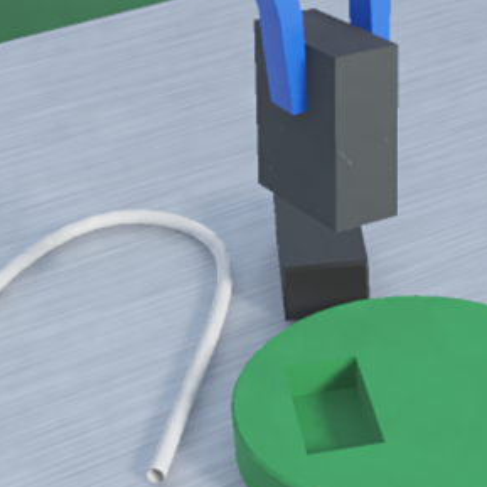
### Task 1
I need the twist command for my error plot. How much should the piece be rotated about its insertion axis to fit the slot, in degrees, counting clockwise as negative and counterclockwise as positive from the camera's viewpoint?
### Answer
-23°
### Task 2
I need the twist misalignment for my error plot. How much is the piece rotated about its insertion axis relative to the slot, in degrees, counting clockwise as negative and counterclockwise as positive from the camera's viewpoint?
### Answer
23°
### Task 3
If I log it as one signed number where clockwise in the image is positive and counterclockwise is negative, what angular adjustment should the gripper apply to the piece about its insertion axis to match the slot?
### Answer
23°
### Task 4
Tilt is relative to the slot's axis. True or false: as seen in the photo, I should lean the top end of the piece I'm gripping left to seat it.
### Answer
True
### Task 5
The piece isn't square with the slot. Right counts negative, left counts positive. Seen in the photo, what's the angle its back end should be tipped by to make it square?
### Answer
2°
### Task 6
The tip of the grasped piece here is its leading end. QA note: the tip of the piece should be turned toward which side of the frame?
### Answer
Right
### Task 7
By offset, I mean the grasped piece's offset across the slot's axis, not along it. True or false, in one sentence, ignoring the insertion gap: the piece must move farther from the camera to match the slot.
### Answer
False, it must not move farther from the camera.
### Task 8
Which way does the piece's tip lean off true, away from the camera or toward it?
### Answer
Toward
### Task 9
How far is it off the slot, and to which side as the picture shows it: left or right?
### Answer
2 mm to the right
